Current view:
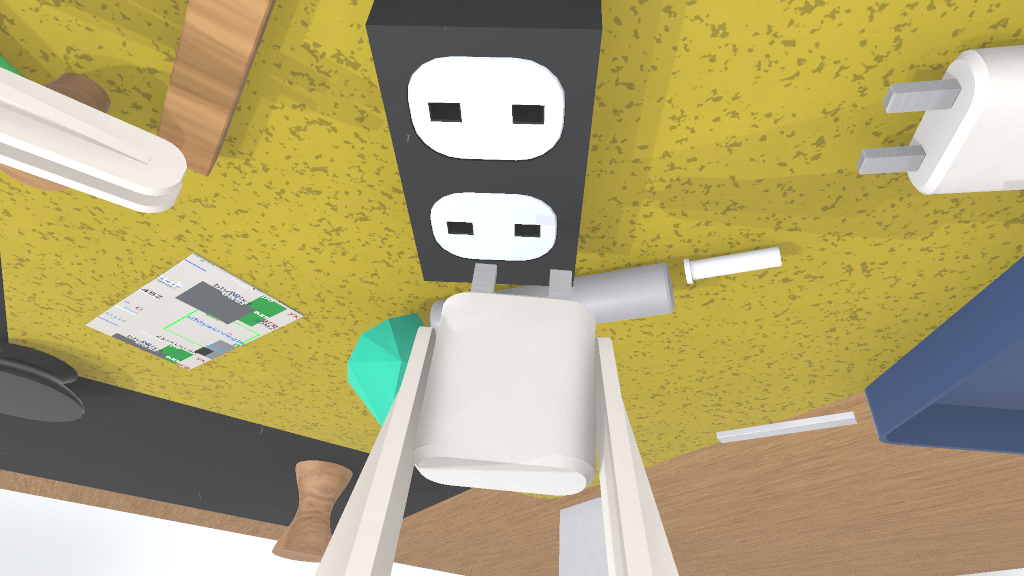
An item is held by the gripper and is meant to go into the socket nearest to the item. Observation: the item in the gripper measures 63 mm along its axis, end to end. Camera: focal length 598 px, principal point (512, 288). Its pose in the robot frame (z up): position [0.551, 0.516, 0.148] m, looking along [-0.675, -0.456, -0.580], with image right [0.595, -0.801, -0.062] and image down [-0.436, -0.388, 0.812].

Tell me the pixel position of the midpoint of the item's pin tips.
(523, 270)

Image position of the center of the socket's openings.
(493, 229)

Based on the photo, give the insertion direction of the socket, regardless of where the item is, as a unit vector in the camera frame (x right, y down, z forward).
[0.06, -0.81, 0.58]

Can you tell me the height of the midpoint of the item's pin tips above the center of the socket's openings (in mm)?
21.3

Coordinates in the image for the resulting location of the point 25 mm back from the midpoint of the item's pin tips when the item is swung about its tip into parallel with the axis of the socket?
(518, 343)

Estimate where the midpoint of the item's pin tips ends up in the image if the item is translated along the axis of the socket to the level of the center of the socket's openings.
(526, 216)

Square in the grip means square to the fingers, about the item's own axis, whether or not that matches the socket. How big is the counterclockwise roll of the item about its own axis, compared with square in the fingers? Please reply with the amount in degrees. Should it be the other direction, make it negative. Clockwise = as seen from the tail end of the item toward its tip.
1

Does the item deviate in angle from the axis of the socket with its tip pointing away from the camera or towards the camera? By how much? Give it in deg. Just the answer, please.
4° away

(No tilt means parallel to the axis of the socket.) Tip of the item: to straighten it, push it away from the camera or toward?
Toward

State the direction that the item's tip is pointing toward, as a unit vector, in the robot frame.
[-0.05, -0.07, -1.00]

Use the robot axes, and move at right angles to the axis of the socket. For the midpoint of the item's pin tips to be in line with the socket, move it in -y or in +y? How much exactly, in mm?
4.5 mm +y

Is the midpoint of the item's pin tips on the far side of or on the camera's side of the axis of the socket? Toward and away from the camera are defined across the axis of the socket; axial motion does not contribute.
camera's side

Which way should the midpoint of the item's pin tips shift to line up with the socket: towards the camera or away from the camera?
away

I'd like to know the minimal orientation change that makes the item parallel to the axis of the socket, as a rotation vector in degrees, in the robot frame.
[4, -3, 0]

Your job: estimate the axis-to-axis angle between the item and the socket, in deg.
5
